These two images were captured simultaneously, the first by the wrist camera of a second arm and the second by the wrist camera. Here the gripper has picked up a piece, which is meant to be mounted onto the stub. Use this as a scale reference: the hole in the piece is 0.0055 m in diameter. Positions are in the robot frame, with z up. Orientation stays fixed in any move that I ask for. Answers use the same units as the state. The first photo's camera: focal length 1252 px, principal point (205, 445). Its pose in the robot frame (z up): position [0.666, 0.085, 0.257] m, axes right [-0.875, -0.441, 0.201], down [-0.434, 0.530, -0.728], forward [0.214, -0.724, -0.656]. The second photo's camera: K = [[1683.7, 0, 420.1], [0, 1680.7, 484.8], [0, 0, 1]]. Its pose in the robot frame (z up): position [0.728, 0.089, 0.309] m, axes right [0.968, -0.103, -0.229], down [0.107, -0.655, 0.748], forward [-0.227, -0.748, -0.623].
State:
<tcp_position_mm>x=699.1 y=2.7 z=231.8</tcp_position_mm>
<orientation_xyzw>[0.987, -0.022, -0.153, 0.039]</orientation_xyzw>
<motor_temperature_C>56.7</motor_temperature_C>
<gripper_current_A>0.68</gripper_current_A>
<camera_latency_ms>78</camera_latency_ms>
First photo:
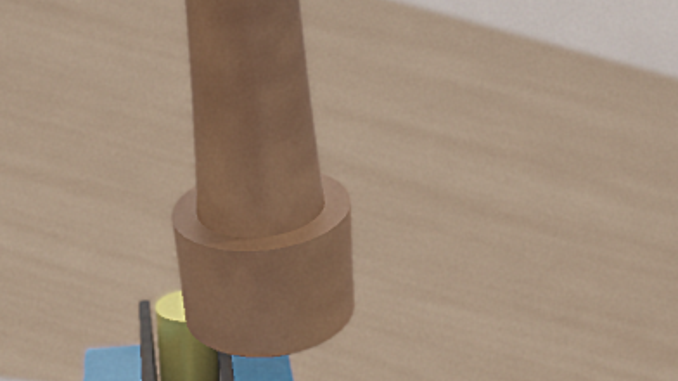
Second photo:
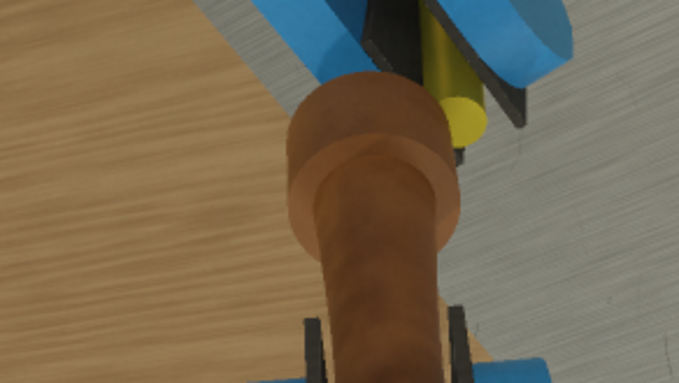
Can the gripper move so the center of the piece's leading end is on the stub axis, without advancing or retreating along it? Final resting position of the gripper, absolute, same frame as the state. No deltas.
x=706.4 y=3.3 z=229.9
